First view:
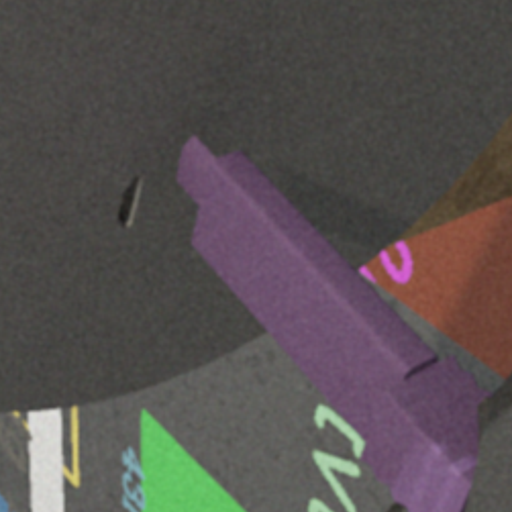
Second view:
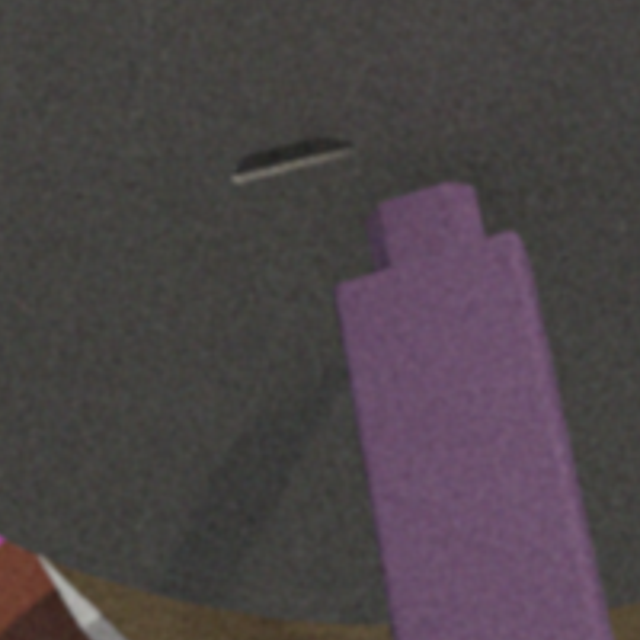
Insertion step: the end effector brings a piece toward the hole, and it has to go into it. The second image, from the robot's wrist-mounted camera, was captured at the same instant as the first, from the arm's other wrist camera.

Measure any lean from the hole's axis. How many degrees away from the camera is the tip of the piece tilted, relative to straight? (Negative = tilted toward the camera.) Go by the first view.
5°
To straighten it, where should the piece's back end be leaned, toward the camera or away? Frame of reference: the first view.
It should be leaned away from the camera.
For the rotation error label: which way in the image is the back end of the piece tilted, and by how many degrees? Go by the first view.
Right, 4°
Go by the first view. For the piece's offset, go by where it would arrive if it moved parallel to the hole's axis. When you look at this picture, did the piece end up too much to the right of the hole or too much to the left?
right
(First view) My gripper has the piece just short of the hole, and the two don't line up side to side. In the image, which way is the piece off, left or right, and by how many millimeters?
Right, 6.1 mm
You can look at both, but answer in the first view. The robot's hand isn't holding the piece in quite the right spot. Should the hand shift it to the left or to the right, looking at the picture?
It should shift it to the left.
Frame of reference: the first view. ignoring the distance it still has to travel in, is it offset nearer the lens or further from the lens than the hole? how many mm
nearer the lens, 3.1 mm
